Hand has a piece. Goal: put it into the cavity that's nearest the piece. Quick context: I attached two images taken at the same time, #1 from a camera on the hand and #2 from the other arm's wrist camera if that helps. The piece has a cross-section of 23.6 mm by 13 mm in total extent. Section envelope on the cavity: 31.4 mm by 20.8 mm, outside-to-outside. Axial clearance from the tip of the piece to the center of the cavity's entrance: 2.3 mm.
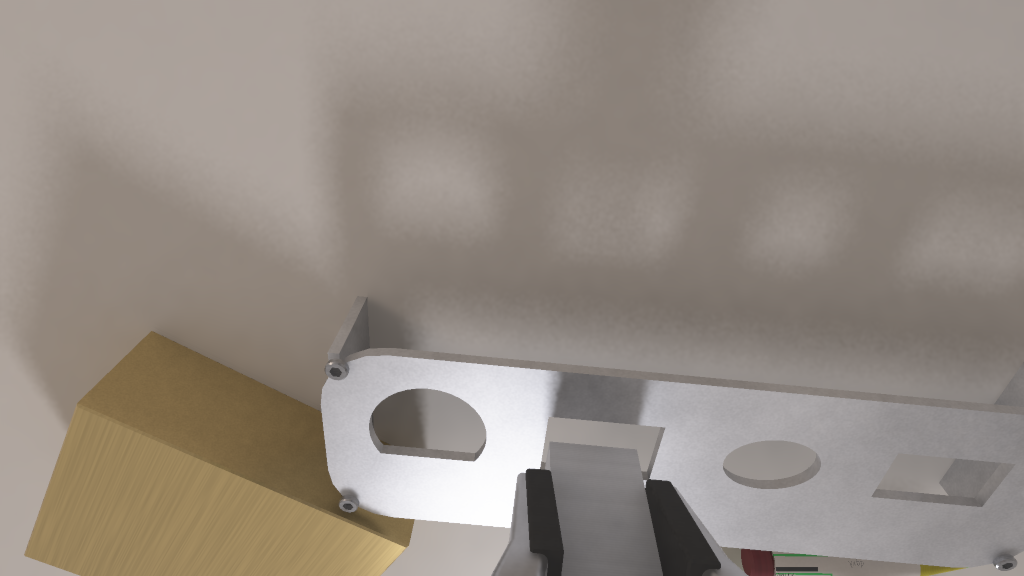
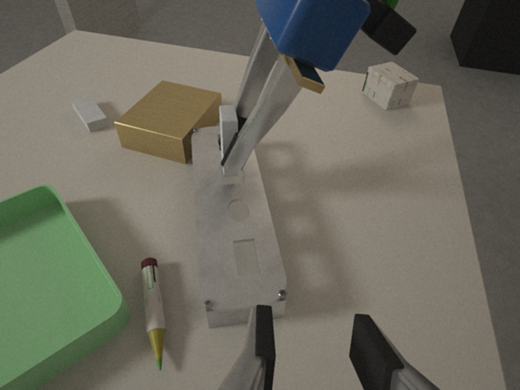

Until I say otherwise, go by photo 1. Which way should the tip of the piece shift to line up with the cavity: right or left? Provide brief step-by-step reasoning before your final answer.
Leading end at (589, 460), cavity at (600, 449)
Gap along the axis ≈ 2.3 mm
Pushed straight in, it lands at (588, 454)
Its miss has a component of 12.5 px left
Scale that way ≈ 3.63 px/mm
Offset = 12.5 / 3.63 = 3.4 mm
So: right
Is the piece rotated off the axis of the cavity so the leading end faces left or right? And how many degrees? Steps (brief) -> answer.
Leading end at (589, 460)
30 mm back along its center line: (600, 561)
If it were straight, that would be at (599, 562)
The difference has a component of 0.3 px right
At about 4.4 px/mm, that's 0.3 / 4.4 = 0.1 mm
Its tail end leans asin(0.1 / 30) = 0° that way
So: 0°
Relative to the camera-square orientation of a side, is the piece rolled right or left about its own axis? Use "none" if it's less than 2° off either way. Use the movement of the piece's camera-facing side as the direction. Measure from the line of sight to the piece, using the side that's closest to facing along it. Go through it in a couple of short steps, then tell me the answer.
Across its leading end, its midline runs from (548, 457) to (629, 464)
Square to the camera, that would run from (548, 463) to (630, 457)
So it's rolled about 13° right
So: right
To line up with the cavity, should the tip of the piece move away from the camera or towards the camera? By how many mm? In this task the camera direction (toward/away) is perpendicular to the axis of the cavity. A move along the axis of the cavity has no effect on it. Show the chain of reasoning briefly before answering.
Photo 1: leading end at (589, 460), cavity at (600, 449)
Photo 2: leading end at (229, 168), cavity at (232, 172)
Let g be the gap along the axis, d the offset away from photo 1's camera, and s the offset to the right in photo 1
s ≈ -3.4 mm
In photo 1 it looks 2.6 mm out along the axis: 0.73 g + 0.68 d + 0.01 s = 2.6
In photo 2 it looks -2.5 mm across the axis (right is positive): -0.94 d + 0.34 s = -2.5
Solving: g = 2.3 mm, d = 1.4 mm
So: towards, 1.4 mm
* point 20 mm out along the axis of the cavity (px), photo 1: (608, 511)
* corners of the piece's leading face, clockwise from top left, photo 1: (551, 441), (634, 449), (625, 479), (545, 472)
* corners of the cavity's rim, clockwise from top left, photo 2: (220, 162), (241, 160), (245, 182), (223, 184)
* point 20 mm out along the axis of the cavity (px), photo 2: (232, 156)
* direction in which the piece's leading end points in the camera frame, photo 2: [-0.04, 0.69, 0.72]
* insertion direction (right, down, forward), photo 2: [-0.04, 0.69, 0.72]
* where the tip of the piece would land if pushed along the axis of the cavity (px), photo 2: (229, 170)
